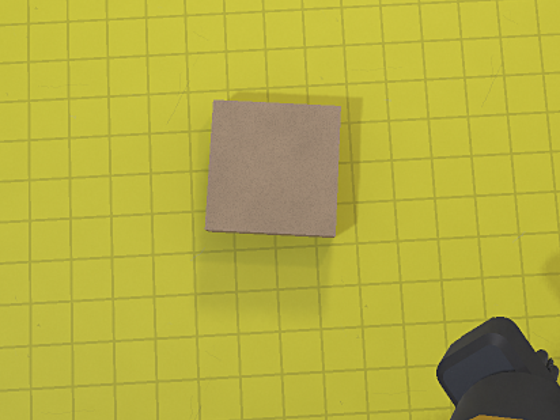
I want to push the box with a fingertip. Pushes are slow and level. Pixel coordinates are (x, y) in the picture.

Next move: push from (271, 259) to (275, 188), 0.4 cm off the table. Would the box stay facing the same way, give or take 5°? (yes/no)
yes
